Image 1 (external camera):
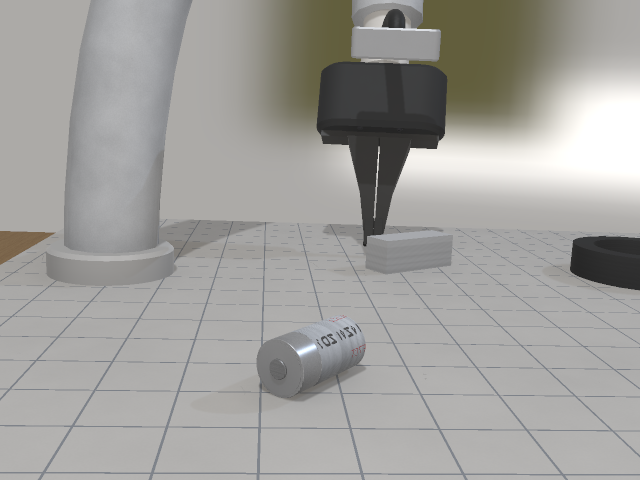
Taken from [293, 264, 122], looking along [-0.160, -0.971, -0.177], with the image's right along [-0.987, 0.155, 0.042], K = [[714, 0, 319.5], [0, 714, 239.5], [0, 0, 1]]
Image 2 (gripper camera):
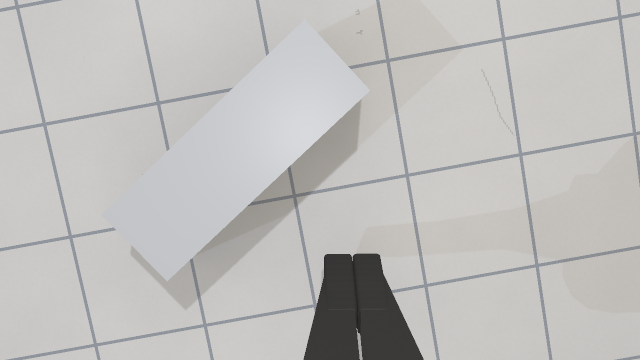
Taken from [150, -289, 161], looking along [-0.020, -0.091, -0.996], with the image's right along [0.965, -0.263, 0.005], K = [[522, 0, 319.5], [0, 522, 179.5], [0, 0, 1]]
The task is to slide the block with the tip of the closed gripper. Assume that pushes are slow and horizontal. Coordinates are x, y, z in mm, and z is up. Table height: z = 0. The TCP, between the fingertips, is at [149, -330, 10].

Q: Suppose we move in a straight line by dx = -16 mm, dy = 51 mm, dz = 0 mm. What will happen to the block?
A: It slides, and turns counterclockwise by about 30° (seen from above).

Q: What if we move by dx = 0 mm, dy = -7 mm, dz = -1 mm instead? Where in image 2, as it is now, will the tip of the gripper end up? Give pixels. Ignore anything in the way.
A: [358, 287]

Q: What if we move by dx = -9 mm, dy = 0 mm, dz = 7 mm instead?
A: [324, 278]

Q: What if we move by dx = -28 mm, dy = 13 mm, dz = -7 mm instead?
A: [252, 243]
